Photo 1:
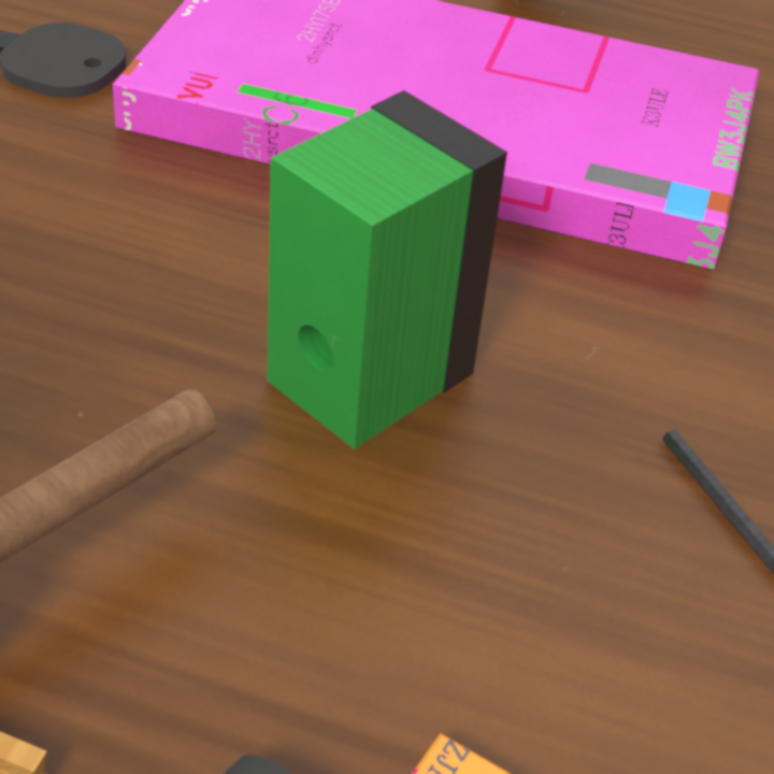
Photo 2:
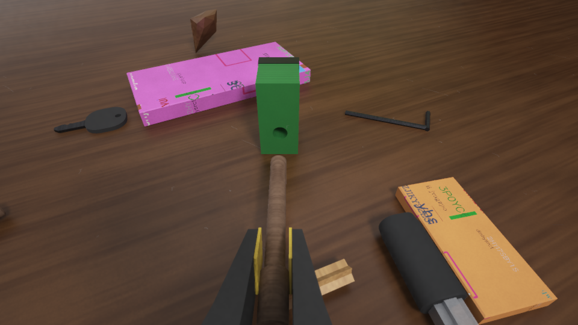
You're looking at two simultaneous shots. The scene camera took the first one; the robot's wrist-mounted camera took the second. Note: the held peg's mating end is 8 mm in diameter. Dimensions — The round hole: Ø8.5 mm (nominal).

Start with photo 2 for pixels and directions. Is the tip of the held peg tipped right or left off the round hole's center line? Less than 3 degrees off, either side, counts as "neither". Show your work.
Tip at (278, 160)
50 mm back along its center line: (275, 245)
If it were straight, that would be at (275, 245)
The difference has a component of 0.0 px left
At about 2.52 px/mm, that's 0.0 / 2.52 = 0.0 mm
Its rear end leans asin(0.0 / 50) = 0° that way
So: neither
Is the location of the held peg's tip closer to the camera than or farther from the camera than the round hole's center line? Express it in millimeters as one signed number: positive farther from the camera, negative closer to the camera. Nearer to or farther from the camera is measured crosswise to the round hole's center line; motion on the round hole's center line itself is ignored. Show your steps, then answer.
Photo 2: tip at (278, 160), round hole at (280, 133)
Photo 1: tip at (203, 409), round hole at (315, 348)
Let g be the gap along the axis, d the offset away from photo 2's camera, and s the offset to the right in photo 2
s ≈ -0.3 mm
In photo 2 it looks 13.8 mm out along the axis: 0.61 g + 0.79 d = 13.8
In photo 1 it looks 20.0 mm out along the axis: 0.85 g + 0.43 d - 0.3 s = 20.0
Solving: g = 23.9 mm, d = -1.0 mm
So: -1.0
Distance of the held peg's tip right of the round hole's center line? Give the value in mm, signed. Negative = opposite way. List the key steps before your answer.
Tip at (278, 160), round hole at (280, 133)
Gap along the axis ≈ 23.7 mm
Pushed straight in, it lands at (279, 132)
Its miss has a component of 0.5 px left
Scale that way ≈ 1.75 px/mm
Offset = 0.5 / 1.75 = 0.3 mm
So: -0.3
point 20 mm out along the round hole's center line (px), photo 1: (222, 403)
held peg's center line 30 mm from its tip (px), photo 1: (42, 505)
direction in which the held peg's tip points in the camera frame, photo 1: [0.71, -0.45, 0.54]
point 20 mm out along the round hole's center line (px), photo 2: (279, 156)
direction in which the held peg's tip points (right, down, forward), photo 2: [0.00, -0.68, 0.73]
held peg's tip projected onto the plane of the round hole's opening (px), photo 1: (314, 343)
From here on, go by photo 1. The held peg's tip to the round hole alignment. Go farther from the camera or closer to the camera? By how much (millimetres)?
farther, 0.5 mm
